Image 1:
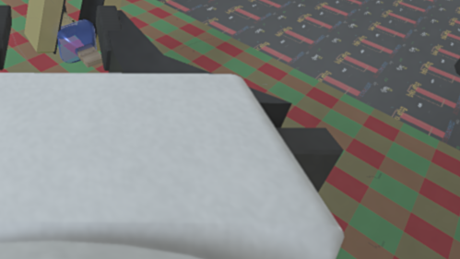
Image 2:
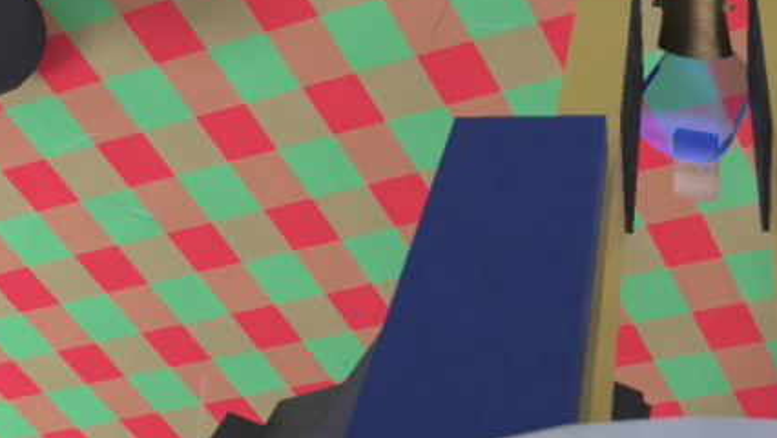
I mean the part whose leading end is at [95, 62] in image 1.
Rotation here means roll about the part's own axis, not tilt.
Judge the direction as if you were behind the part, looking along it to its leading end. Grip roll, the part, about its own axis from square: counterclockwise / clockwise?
clockwise
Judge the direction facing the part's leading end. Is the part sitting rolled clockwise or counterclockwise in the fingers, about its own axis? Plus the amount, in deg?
counterclockwise, 18°
